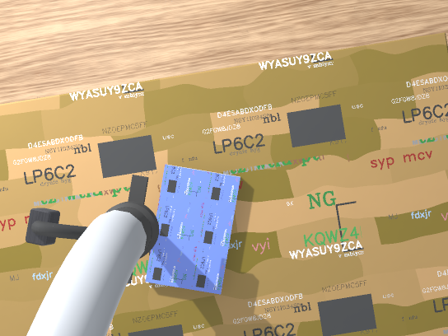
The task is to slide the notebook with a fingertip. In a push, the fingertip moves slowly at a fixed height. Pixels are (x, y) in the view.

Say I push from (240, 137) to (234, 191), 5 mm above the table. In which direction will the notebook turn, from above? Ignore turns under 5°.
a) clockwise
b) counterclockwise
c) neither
a
